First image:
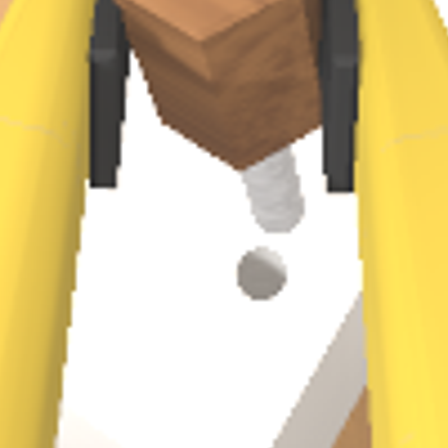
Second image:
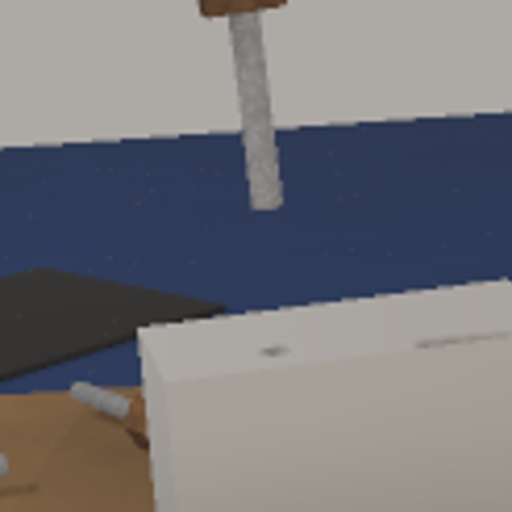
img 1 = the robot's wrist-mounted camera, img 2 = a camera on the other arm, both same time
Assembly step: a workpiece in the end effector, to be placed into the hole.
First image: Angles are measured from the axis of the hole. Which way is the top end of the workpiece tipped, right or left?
It's tipped left.

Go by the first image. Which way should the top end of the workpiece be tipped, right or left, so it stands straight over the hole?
It should be tipped right.

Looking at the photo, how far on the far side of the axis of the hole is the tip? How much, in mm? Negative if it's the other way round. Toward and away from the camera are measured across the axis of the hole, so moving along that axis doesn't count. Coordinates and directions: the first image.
-2

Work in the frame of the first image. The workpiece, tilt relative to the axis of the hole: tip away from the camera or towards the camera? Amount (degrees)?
0.4° away

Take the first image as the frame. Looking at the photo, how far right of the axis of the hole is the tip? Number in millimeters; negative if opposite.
2

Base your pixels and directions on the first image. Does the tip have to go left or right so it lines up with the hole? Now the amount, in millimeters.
2 mm left
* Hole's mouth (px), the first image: (261, 273)
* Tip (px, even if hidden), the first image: (278, 209)
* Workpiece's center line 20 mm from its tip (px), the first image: (259, 133)
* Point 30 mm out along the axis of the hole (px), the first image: (251, 173)
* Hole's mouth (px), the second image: (276, 351)
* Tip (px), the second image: (267, 208)
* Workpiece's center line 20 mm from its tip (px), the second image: (252, 87)
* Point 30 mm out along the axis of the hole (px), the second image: (263, 180)
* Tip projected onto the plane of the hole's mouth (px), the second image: (278, 356)
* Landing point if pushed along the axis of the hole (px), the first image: (284, 292)
